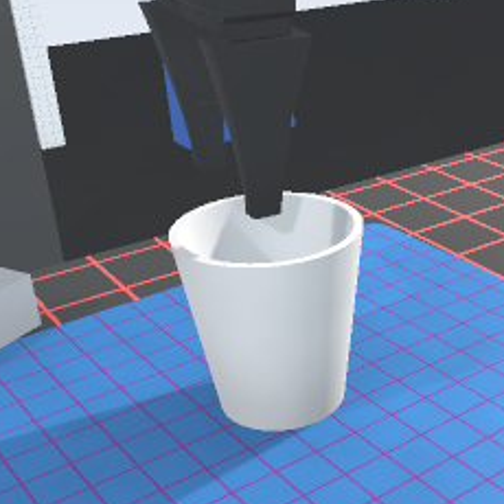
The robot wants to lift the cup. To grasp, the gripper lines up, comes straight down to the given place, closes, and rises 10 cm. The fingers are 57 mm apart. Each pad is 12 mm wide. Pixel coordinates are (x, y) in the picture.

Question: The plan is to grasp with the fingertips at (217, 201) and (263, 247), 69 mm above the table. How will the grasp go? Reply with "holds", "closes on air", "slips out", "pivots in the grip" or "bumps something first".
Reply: holds
